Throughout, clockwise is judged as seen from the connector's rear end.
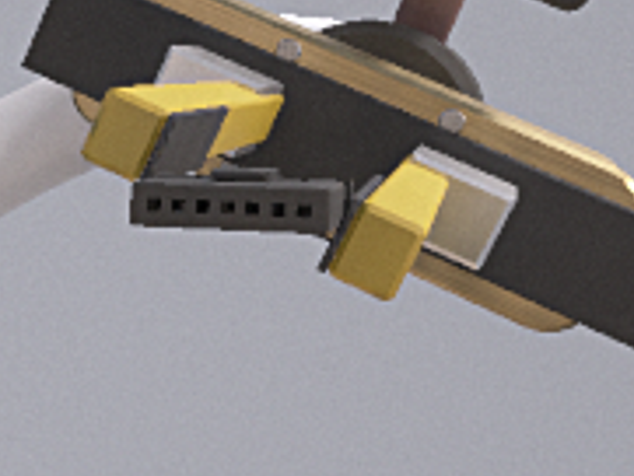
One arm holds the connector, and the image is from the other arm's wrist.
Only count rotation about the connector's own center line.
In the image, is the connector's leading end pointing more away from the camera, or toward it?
Toward

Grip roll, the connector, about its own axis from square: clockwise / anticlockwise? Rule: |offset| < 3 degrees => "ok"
Clockwise

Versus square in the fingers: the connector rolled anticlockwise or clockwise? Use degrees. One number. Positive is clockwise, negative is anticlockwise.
23
